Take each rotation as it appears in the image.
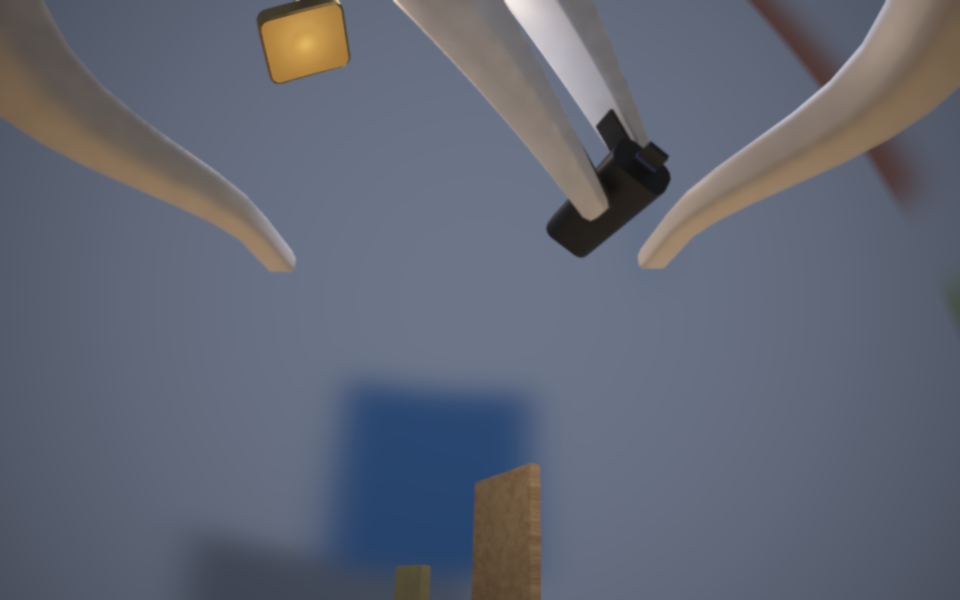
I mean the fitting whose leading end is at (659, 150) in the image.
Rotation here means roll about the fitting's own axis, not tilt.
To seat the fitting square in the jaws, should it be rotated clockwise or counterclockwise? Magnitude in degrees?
30 degrees clockwise
